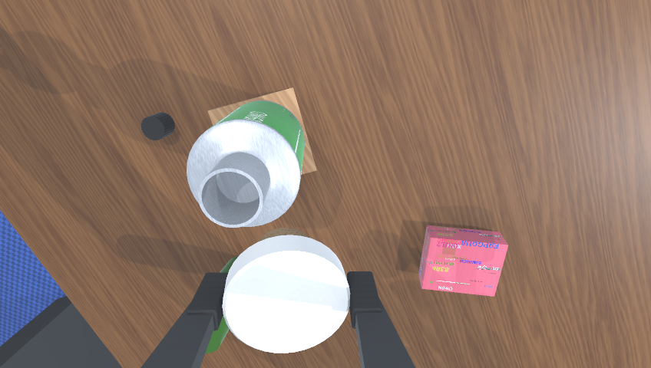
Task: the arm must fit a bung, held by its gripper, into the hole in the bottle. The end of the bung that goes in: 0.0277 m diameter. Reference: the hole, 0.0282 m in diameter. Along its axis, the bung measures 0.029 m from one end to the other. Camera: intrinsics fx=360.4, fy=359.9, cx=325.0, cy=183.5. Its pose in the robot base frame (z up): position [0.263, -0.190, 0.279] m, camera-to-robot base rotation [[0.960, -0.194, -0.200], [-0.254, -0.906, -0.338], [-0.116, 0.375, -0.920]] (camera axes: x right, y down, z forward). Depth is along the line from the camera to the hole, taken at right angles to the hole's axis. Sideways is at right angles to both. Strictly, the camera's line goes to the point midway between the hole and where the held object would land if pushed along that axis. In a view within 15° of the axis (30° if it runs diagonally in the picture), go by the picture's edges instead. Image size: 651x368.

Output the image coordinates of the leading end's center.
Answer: [284, 254]

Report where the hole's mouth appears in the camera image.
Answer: [230, 198]

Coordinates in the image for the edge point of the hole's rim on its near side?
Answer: [239, 173]

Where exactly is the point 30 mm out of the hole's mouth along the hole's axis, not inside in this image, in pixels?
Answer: [214, 226]

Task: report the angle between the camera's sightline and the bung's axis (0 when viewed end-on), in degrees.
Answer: 33

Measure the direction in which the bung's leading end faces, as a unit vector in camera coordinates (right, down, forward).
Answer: [-0.14, -0.38, 0.91]

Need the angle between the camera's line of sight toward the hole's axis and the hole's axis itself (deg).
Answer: 26

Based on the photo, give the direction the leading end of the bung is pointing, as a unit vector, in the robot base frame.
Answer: [-0.25, 0.07, -0.97]

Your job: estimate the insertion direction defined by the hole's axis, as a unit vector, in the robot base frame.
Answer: [-0.14, 0.00, -0.99]

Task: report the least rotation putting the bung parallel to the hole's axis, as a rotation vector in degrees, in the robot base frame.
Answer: [-4, -6, 1]

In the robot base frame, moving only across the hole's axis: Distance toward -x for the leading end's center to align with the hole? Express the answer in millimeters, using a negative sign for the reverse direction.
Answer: 27.8

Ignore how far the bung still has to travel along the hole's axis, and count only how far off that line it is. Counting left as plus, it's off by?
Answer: -29.2 mm
